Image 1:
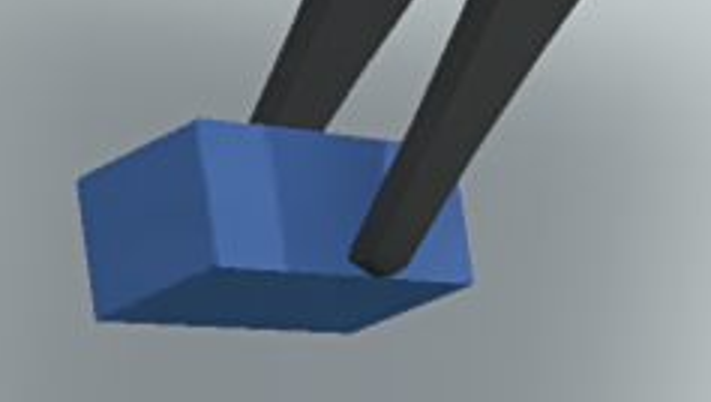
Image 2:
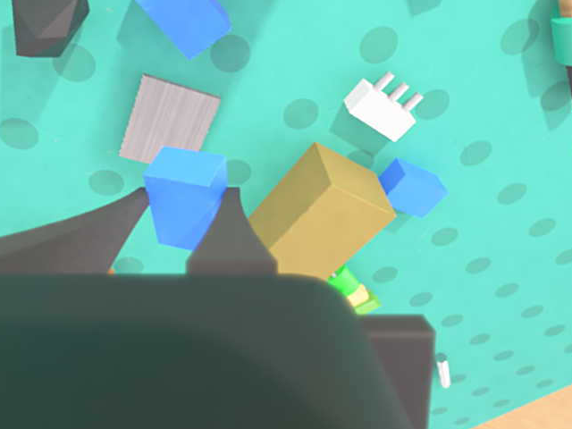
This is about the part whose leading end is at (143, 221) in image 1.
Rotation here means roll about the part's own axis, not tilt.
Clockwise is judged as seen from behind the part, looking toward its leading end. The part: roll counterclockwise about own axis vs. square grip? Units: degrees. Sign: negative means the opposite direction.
-16
